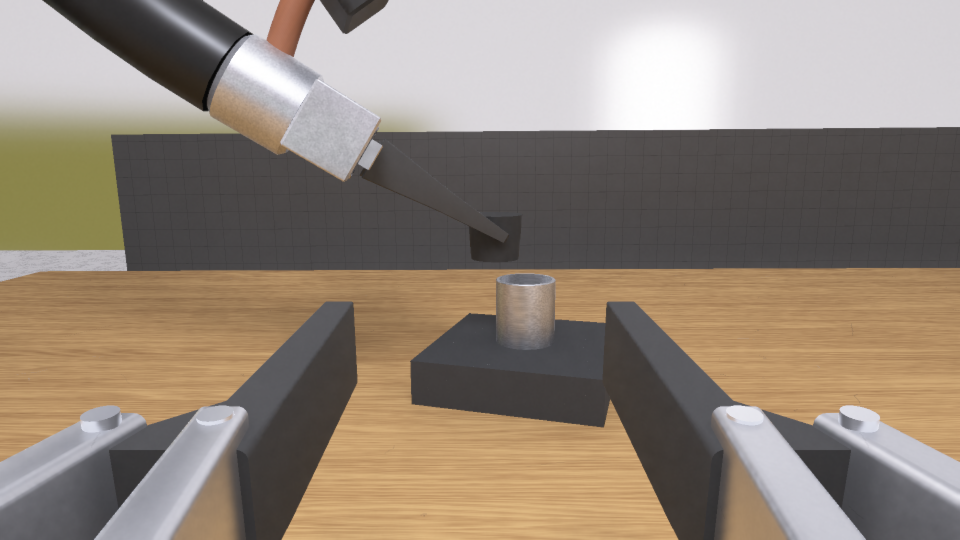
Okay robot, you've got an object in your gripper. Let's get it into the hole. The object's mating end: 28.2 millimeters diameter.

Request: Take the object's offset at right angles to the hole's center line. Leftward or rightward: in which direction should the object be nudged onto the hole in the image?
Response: Rightward

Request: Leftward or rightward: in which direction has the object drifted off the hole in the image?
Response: Leftward

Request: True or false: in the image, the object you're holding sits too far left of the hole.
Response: True
